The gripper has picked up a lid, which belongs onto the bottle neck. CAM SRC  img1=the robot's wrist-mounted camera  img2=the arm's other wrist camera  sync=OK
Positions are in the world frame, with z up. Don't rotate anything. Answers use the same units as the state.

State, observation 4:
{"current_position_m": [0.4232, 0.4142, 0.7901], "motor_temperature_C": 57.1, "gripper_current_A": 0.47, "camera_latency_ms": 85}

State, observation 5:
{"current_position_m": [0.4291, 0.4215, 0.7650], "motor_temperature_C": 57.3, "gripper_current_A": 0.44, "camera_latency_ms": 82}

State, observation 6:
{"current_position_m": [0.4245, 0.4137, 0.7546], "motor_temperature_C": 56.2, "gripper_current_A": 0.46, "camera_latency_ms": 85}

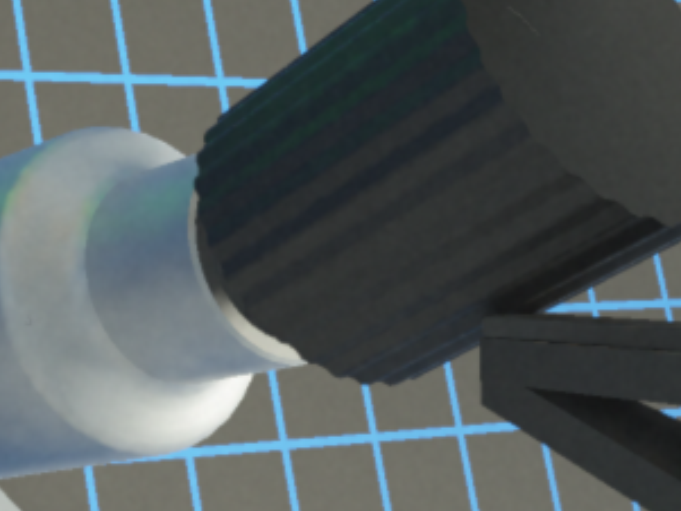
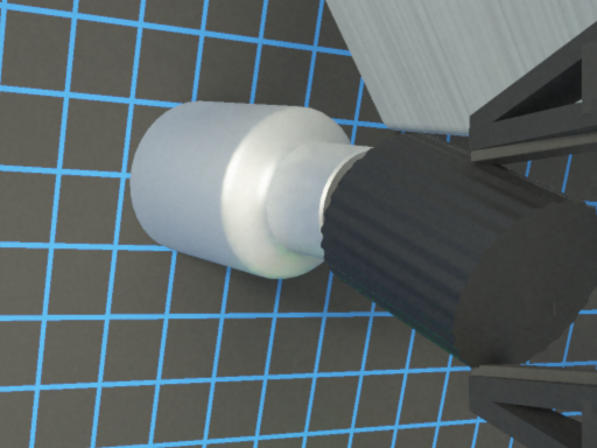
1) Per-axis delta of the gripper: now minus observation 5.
[-0.0046, -0.0078, -0.0104]
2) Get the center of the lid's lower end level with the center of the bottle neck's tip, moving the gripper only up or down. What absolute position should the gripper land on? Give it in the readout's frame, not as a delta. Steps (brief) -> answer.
Now at [0.4245, 0.4137, 0.7546]
Move by [0.0000, 0.0000, -0.0043]
x: 0.4245 + 0.0000 = 0.4245
y: 0.4137 + 0.0000 = 0.4137
z: 0.7546 - 0.0043 = 0.7503
Answer: [0.4245, 0.4137, 0.7503]
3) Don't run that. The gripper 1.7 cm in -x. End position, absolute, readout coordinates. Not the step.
[0.4075, 0.4137, 0.7546]
